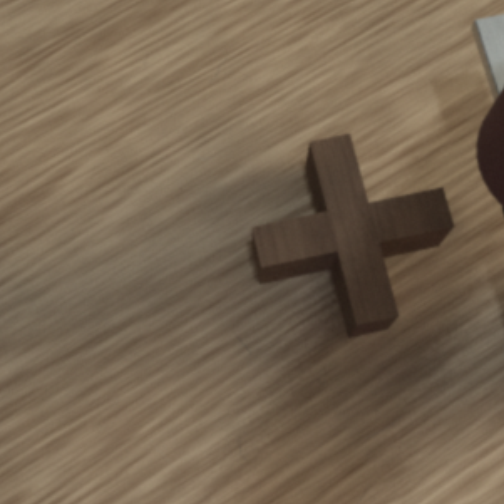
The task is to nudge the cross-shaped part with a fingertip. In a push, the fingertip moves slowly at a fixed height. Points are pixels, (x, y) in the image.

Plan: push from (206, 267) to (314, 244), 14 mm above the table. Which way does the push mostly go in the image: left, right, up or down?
right

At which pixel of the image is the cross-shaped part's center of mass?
(349, 237)

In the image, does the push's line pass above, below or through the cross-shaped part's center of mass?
Through it

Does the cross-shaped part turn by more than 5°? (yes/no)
no
